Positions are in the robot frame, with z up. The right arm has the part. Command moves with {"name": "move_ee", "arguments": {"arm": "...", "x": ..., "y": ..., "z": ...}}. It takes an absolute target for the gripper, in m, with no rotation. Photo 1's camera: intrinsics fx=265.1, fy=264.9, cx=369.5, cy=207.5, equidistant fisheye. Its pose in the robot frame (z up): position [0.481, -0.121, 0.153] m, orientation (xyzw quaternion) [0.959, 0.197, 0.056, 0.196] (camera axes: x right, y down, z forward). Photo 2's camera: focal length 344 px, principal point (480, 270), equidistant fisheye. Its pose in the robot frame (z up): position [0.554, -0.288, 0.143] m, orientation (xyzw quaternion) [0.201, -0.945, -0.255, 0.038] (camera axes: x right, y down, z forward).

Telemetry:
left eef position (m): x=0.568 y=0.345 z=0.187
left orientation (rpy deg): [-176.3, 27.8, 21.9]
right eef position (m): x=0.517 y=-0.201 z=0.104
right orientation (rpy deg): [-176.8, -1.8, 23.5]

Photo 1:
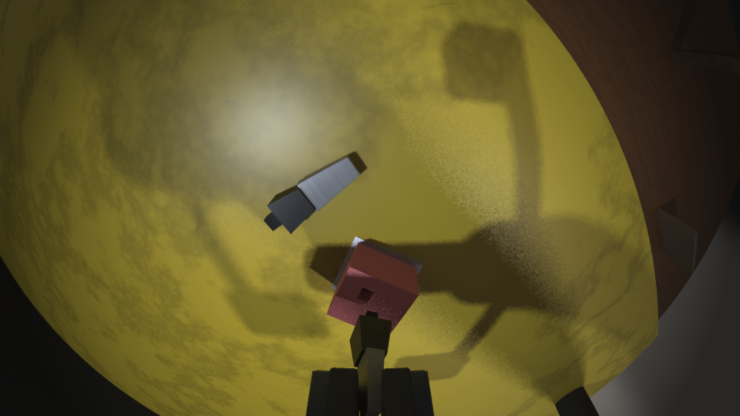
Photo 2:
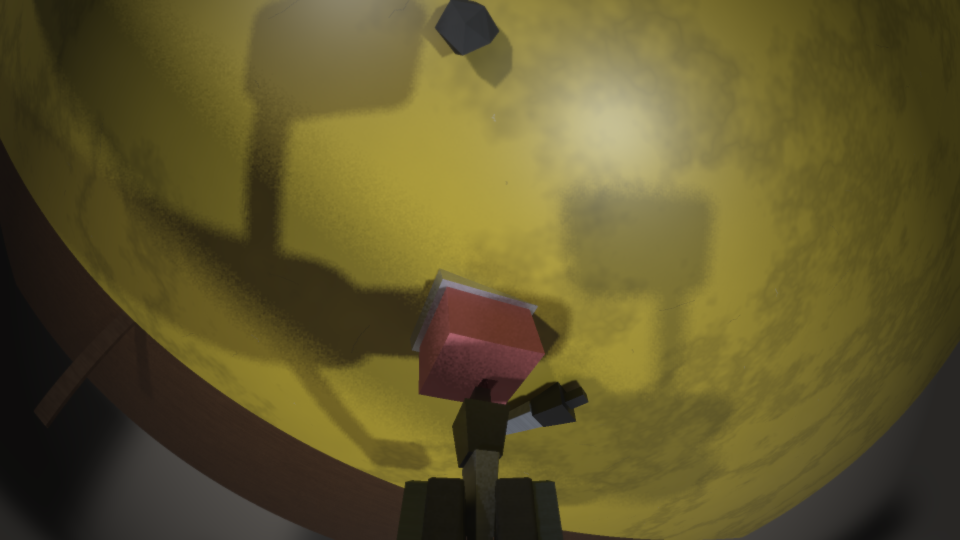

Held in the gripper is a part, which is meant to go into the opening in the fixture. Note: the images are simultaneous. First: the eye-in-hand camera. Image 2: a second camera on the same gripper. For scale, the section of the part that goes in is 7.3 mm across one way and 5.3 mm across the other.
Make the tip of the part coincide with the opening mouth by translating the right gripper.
{"name": "move_ee", "arguments": {"arm": "right", "x": 0.513, "y": -0.197, "z": 0.096}}
